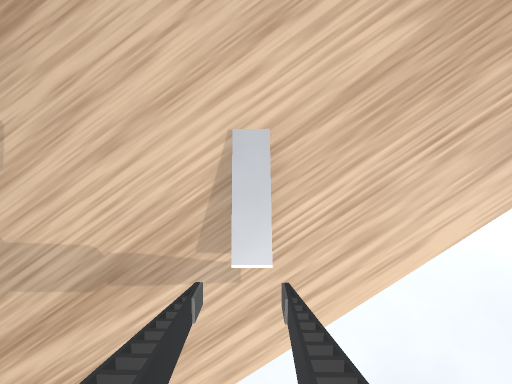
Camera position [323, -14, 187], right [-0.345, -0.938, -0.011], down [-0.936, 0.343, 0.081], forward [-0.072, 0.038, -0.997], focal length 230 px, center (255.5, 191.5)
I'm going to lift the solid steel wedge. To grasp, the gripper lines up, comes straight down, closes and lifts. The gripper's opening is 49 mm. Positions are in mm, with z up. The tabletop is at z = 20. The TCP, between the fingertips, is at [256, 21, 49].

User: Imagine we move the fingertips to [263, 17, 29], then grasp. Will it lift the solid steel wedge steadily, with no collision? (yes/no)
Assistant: no

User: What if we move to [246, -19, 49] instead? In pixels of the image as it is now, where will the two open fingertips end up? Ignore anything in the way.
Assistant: [268, 286] and [347, 286]

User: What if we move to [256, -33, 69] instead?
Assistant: [289, 279] and [382, 280]
